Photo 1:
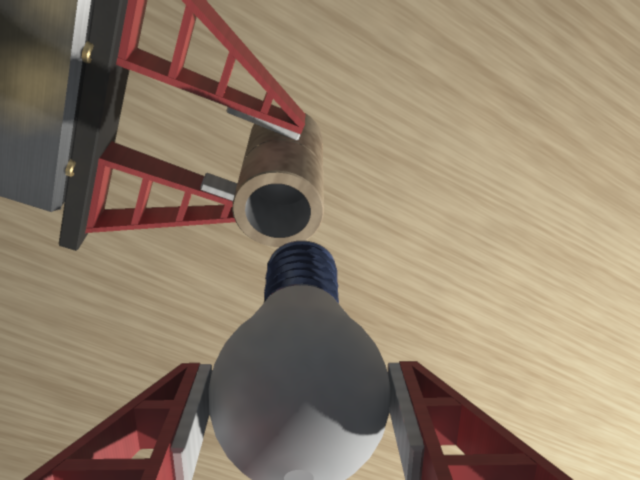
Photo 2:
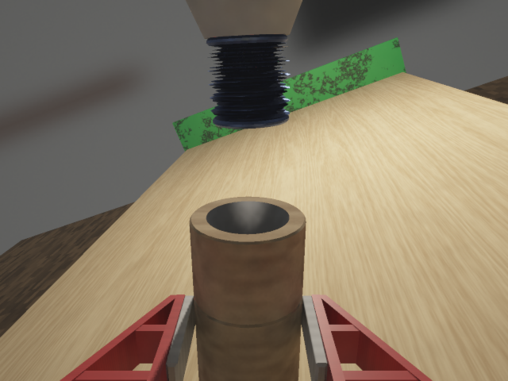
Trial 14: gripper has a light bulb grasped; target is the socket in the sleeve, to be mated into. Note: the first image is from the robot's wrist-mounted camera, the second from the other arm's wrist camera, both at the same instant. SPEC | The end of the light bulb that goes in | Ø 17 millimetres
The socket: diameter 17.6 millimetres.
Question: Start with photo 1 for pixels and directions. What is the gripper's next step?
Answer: Swing the light bulb's back end 2° further from the camera, pivoting on its leading end. Move the light bulb 7.1 mm to the left and 3.0 mm nearer to the camera. Then guide it straight in.
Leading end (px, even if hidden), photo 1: [301, 267]
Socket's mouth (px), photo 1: [278, 211]
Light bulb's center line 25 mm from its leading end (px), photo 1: [300, 344]
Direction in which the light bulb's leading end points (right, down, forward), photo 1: [-0.02, -0.57, 0.82]
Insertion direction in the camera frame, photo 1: [0.00, -0.60, 0.80]
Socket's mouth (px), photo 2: [247, 216]
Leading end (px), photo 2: [251, 122]
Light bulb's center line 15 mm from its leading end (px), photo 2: [247, 47]
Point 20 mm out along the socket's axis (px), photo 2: [247, 121]
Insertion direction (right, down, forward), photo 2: [0.00, 0.94, 0.33]
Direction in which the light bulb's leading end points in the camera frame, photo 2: [0.05, 0.94, 0.33]
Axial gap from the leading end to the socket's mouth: 18.6 mm
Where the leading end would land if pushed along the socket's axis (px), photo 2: [251, 202]
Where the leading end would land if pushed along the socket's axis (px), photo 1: [303, 223]
